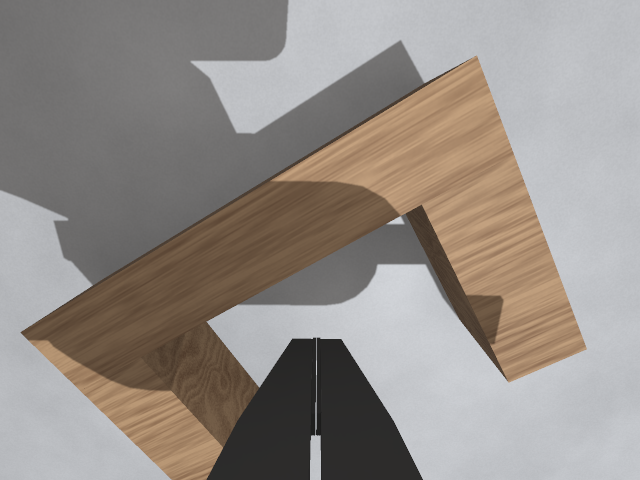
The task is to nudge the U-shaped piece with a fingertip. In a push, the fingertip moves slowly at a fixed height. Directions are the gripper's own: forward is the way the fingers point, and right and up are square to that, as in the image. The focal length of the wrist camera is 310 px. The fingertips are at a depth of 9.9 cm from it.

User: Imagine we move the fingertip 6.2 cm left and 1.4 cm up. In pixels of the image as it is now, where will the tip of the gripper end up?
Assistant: (112, 305)

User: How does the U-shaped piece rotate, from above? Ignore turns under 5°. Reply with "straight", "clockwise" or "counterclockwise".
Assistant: clockwise
